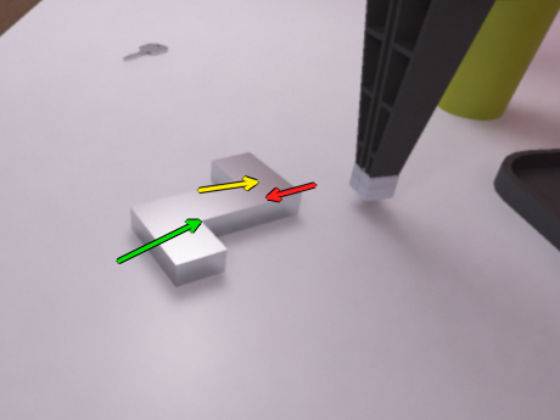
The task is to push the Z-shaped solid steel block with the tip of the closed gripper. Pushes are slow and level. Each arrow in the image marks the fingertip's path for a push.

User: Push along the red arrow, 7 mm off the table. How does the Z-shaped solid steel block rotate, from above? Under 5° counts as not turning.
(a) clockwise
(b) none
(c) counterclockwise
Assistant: b
